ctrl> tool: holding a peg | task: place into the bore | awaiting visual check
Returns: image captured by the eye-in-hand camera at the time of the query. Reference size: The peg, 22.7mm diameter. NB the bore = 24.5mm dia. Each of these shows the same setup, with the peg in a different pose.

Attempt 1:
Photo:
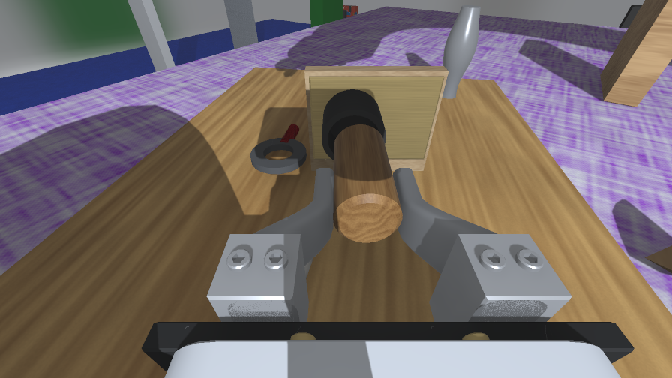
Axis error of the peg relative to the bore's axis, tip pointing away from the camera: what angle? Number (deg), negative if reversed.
0.0

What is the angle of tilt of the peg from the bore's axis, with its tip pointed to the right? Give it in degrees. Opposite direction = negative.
0.0

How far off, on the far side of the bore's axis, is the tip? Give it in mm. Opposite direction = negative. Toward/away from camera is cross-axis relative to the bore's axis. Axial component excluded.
0.3

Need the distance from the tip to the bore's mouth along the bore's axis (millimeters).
4.6 mm

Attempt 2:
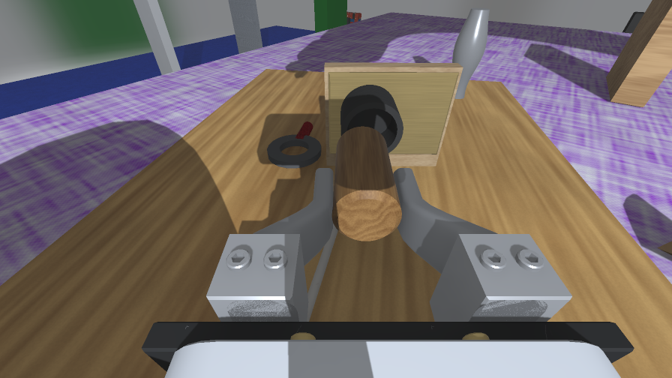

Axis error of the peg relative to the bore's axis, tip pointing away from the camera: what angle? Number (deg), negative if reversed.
2.2

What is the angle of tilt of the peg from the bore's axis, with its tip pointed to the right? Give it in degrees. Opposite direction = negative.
1.1

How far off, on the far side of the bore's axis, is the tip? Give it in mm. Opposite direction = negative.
0.7

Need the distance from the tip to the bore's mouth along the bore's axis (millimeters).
11.0 mm

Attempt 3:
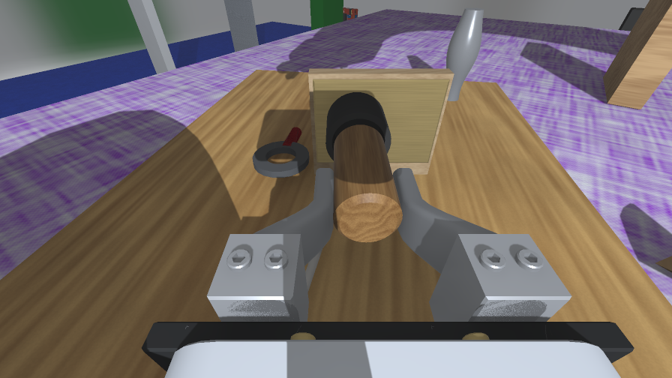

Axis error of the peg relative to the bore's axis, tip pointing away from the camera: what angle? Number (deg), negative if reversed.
0.0

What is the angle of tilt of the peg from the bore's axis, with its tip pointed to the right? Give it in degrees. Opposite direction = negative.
0.0

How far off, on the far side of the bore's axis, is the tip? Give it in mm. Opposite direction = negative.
0.0

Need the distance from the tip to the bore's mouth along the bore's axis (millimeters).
1.8 mm

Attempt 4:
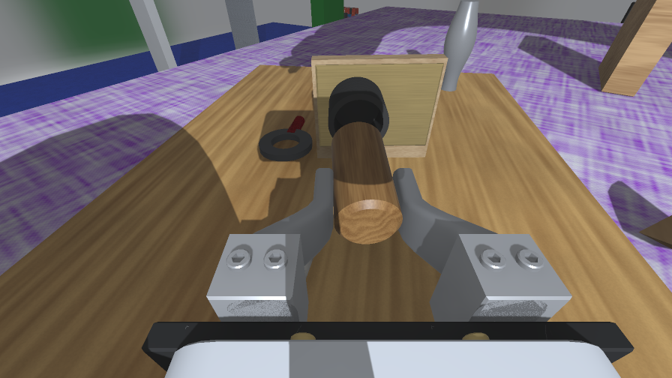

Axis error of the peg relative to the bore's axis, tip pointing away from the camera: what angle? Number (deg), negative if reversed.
-4.9

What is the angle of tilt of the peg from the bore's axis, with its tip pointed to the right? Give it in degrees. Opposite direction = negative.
-0.9

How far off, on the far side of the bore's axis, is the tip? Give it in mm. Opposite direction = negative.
0.4

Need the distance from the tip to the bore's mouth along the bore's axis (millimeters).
16.0 mm

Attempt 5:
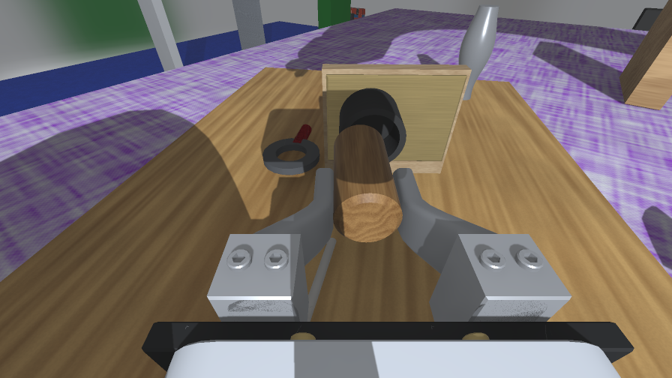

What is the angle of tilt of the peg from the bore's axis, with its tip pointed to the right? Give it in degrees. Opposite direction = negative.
-1.2

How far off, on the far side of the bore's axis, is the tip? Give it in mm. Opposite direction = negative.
1.5

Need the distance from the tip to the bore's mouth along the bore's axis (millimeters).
0.3 mm

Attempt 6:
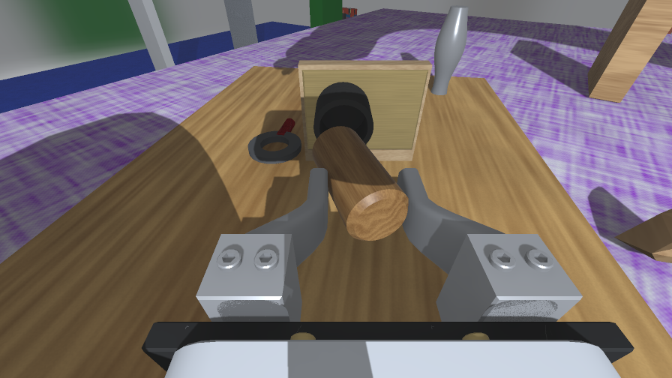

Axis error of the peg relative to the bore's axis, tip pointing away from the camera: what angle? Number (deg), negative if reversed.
0.2

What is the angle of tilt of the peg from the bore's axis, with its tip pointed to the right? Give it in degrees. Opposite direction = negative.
-17.9

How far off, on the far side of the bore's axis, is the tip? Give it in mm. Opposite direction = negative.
0.0

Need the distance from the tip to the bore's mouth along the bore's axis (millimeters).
17.9 mm

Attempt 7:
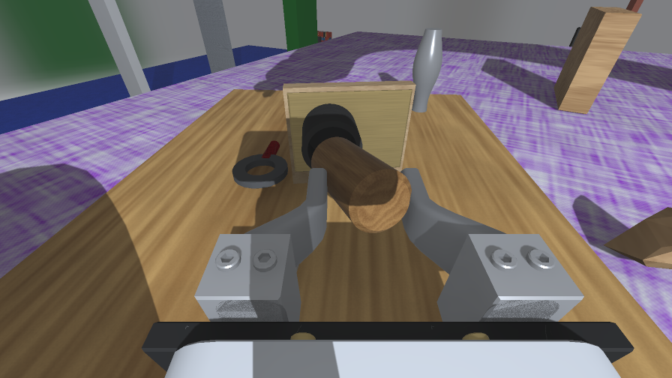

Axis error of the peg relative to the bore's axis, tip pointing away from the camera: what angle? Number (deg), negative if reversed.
10.2

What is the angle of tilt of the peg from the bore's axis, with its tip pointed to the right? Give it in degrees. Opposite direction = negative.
-16.6

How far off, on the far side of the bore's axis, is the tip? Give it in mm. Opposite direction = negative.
0.0

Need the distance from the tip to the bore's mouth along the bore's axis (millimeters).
9.7 mm

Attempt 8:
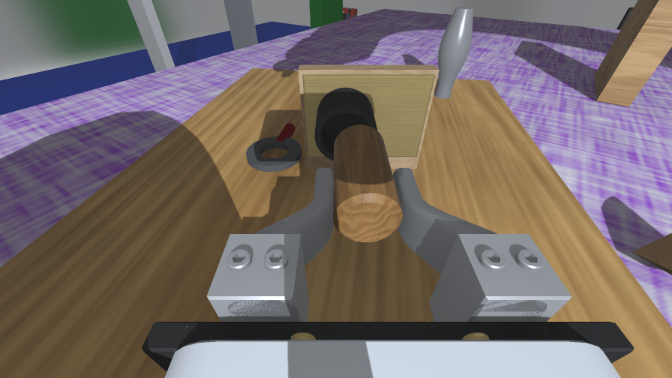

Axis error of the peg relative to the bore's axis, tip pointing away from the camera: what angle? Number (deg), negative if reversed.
0.0

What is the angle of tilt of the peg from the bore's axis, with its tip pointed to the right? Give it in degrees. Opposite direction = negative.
0.0

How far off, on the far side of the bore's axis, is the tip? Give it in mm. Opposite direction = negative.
0.7

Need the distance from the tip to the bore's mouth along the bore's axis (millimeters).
7.8 mm
